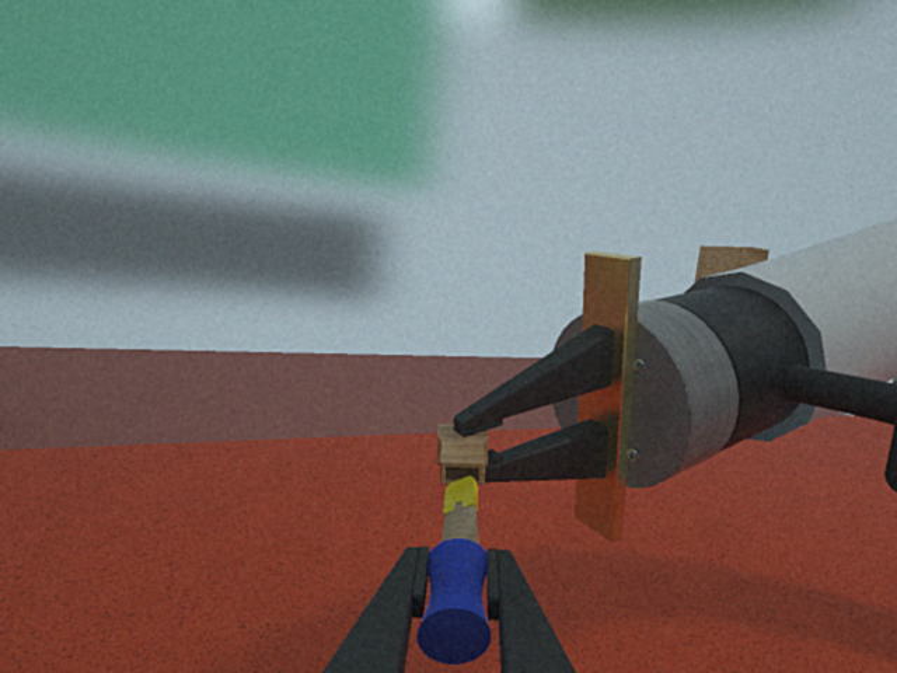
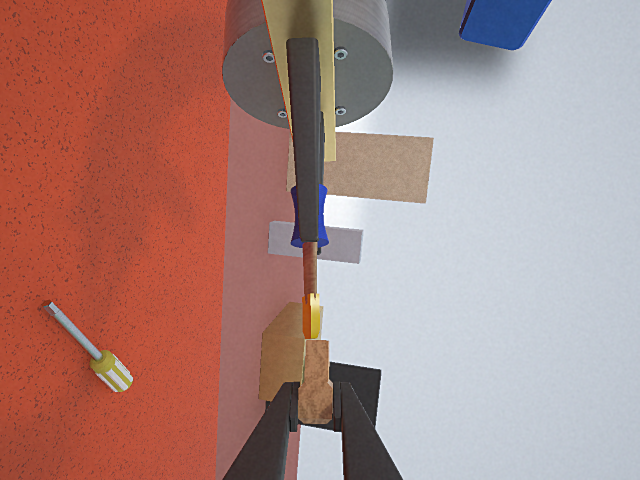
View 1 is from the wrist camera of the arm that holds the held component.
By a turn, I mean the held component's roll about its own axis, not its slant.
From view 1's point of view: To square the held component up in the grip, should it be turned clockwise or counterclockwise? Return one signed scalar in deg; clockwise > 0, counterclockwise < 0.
24.3
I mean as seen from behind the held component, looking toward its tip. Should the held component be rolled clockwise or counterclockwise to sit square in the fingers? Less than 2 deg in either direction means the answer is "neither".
Clockwise
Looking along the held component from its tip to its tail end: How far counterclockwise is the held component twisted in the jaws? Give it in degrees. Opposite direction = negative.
-24.3
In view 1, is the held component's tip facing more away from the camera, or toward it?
Away
